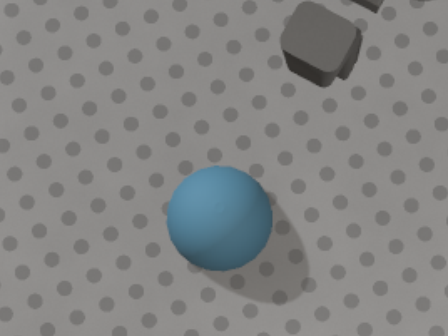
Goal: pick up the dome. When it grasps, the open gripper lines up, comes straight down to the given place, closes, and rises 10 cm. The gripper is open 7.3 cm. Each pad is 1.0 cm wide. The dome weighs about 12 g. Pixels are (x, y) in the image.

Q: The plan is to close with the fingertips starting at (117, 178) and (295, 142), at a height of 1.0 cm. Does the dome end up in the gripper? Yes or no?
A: No
